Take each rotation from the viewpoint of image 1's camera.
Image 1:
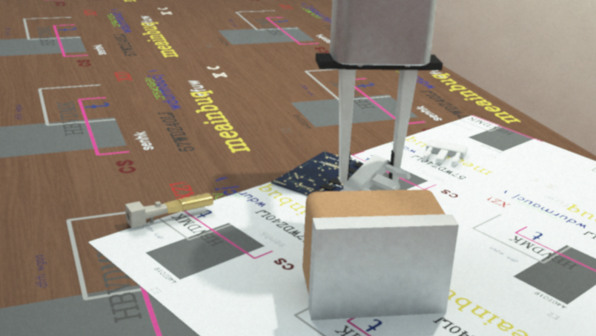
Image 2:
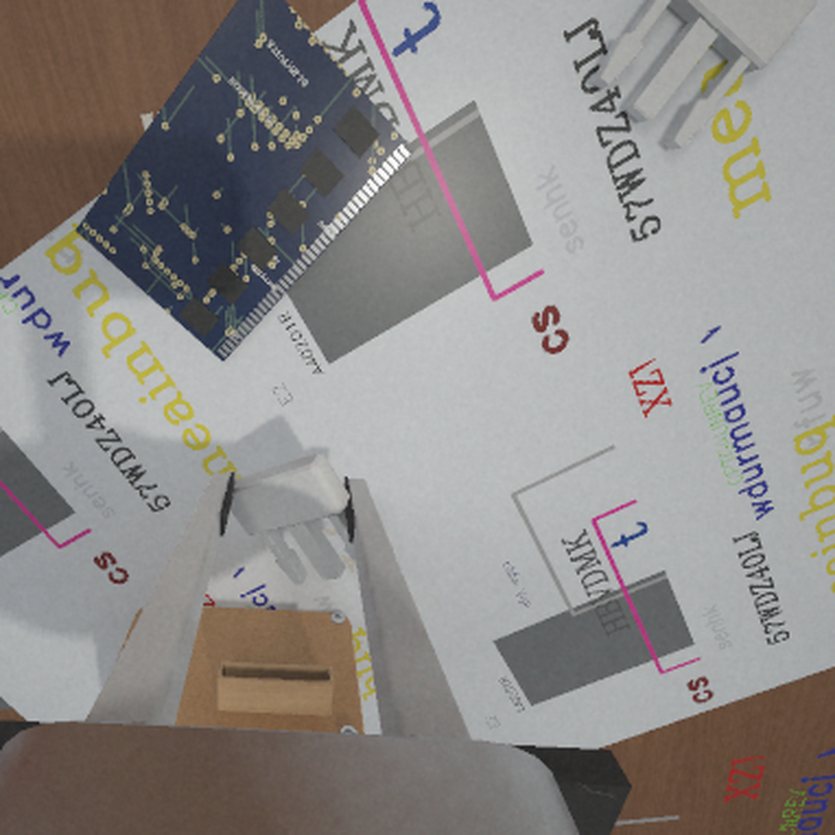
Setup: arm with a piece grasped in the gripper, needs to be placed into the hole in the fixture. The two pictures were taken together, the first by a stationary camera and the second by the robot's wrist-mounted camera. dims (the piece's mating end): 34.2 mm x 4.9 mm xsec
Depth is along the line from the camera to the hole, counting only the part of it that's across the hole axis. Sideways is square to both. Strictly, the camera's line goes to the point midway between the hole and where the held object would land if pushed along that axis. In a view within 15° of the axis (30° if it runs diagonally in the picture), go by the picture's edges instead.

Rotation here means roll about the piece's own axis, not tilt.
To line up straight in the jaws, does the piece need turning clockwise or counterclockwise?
Clockwise
